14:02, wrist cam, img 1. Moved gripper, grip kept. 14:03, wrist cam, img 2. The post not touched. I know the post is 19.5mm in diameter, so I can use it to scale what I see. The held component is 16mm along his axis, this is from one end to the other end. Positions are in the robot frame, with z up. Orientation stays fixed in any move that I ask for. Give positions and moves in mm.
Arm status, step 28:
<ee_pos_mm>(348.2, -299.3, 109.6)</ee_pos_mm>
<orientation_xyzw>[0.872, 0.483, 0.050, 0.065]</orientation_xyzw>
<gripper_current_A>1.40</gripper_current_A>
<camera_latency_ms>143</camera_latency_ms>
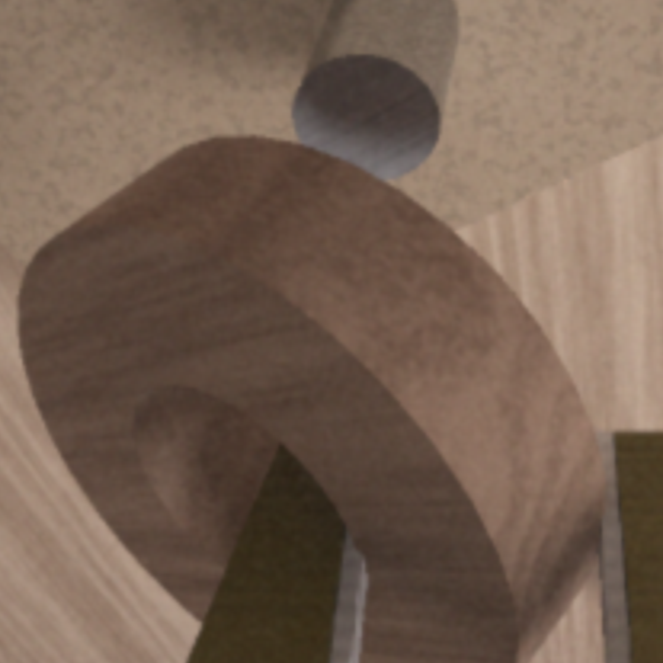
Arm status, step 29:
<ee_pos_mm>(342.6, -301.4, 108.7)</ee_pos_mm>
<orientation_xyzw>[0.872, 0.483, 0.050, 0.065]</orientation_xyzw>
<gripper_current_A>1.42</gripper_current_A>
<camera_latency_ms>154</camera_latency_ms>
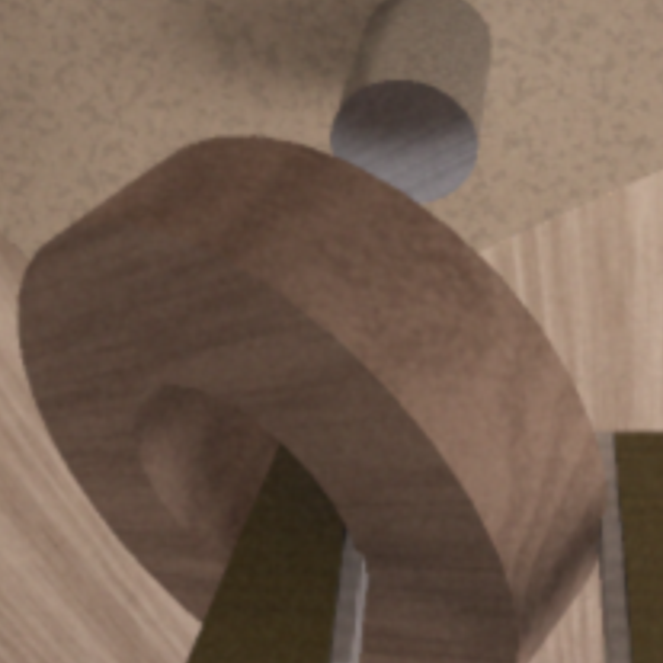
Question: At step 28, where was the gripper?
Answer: (348.2, -299.3, 109.6)
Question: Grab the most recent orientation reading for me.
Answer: [0.872, 0.483, 0.050, 0.065]
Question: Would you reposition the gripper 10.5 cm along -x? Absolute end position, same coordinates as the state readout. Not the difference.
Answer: (237.6, -301.4, 108.7)
